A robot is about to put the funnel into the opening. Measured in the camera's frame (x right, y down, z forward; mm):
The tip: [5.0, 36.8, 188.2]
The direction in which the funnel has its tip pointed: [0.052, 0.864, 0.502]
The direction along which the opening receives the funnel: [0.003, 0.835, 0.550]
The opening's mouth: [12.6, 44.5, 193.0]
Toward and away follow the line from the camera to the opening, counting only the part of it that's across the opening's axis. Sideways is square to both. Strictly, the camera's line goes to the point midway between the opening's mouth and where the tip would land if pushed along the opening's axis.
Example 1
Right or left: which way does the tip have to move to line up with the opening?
right
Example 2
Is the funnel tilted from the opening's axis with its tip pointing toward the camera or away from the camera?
toward
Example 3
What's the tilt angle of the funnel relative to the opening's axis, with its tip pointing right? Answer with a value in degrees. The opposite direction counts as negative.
3
